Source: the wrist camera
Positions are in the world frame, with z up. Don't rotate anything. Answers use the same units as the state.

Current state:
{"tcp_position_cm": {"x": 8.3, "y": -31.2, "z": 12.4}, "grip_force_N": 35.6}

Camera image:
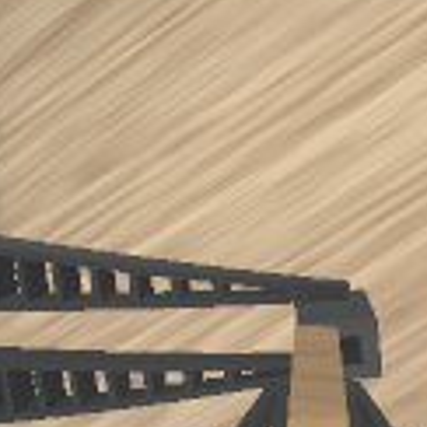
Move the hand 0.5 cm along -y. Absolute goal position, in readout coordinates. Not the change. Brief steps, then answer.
Now at {"x": 8.3, "y": -31.2, "z": 12.4}
Move by {"x": 0.0, "y": -0.5, "z": 0.0}
x: 8.3 + 0.0 = 8.3
y: -31.2 - 0.5 = -31.7
z: 12.4 + 0.0 = 12.4
So: {"x": 8.3, "y": -31.7, "z": 12.4}
